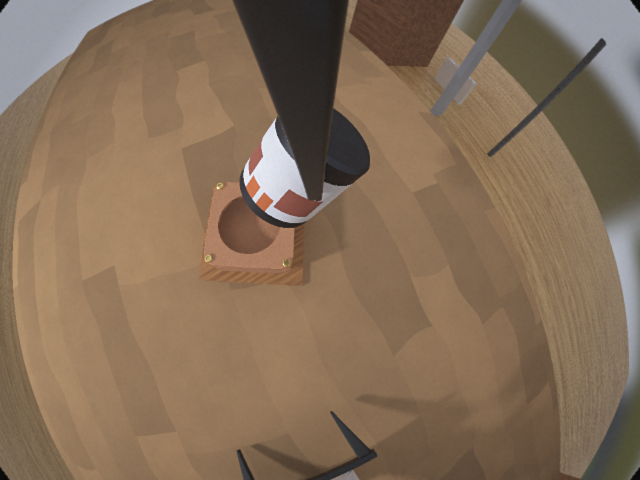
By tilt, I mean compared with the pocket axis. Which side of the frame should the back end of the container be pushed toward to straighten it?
Left

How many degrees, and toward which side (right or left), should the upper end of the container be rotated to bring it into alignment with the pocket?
30.4° to the left

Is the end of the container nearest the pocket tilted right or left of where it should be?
left

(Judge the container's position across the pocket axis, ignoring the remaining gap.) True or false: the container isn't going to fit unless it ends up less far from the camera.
False

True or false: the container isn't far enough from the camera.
True

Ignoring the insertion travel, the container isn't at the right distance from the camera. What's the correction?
Move it farther from the camera.

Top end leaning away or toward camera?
away

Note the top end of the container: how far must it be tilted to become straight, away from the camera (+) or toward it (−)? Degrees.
-3.1°

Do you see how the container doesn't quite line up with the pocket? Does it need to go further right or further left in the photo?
It needs to go further left.

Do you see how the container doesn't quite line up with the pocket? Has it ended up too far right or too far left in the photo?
It's ended up too far right.
